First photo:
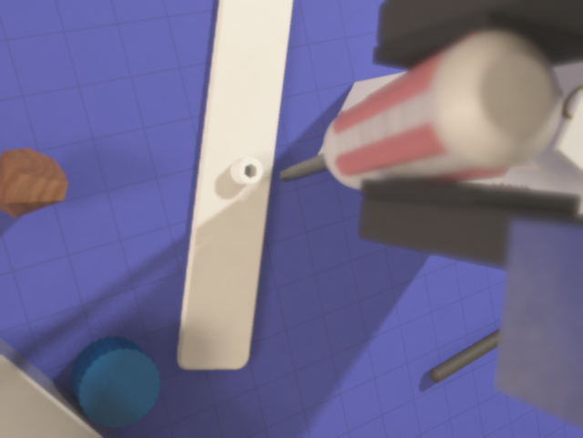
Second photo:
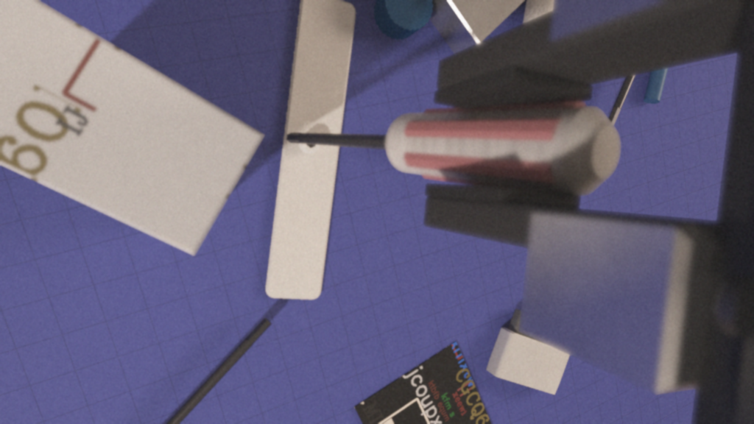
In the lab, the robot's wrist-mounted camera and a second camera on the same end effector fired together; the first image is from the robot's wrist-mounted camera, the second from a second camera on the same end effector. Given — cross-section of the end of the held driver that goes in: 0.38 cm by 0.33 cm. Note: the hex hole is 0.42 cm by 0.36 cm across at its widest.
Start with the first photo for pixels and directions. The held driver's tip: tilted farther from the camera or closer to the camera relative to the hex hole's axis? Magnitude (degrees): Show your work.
If it were straight, the held driver would be seen about 27° from end-on
It's seen about 12° from end-on
Its tail end leans 27 - 12 = 15° closer to the camera, so its tip points farther from the camera
Final answer: farther, 15°

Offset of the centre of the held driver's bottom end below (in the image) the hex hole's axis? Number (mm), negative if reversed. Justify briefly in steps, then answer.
Tip at (285, 175), hex hole at (250, 171)
Gap along the axis ≈ 4.6 mm
Pushed straight in, it lands at (278, 175)
Its miss has a component of 3.5 px down in the image
Scale that way ≈ 3.58 px/mm
Offset = 3.5 / 3.58 = 1.0 mm
Final answer: 1.0

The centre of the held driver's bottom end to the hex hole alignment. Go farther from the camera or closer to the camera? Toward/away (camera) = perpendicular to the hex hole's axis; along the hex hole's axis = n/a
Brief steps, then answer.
The first photo: tip at (285, 175), hex hole at (250, 171)
The second photo: tip at (290, 137), hex hole at (311, 142)
Let g be the gap along the axis, d the offset away from the first photo's camera, and s the offset downward in the first photo
s ≈ 1.0 mm
In the first photo it looks 9.7 mm out along the axis: 0.4 g + 0.92 d - 0.01 s = 9.7
In the second photo it looks -6.4 mm out along the axis: 0.21 g - 0.91 d + 0.36 s = -6.4
Solving: g = 4.7 mm, d = 8.5 mm
Final answer: closer

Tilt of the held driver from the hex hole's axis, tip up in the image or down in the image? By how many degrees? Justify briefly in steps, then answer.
Tip at (285, 175)
50 mm back along its center line: (334, 158)
If it were straight, that would be at (393, 179)
The difference has a component of 19.1 px up in the image
At about 4.91 px/mm, that's 19.1 / 4.91 = 3.9 mm
Its tail end leans asin(3.9 / 50) = 4° that way, so its tip points down in the image
Final answer: down, 4°
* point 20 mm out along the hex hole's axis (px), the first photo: (283, 172)
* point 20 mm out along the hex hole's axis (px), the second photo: (323, 138)
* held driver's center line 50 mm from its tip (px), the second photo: (367, 141)
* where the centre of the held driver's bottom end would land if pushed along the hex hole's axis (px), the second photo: (288, 138)
